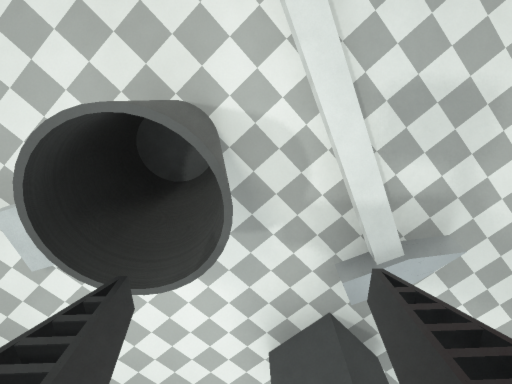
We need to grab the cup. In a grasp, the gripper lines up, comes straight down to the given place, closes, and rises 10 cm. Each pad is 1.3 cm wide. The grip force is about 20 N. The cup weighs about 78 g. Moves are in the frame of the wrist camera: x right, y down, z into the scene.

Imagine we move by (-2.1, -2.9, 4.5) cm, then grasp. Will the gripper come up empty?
No.

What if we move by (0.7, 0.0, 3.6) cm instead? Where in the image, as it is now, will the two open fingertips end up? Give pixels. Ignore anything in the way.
(180, 266) and (356, 261)
